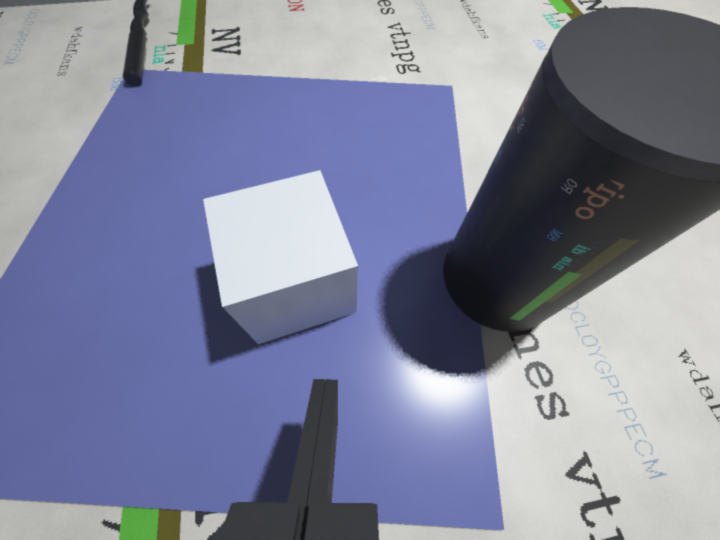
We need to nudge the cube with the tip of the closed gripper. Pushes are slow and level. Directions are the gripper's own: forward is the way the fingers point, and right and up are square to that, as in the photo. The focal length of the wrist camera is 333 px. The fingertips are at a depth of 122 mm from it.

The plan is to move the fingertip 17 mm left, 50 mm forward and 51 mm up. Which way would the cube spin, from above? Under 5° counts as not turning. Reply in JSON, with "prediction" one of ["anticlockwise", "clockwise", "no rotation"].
{"prediction": "anticlockwise"}

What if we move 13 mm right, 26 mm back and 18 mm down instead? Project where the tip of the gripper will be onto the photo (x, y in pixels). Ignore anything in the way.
[363, 505]
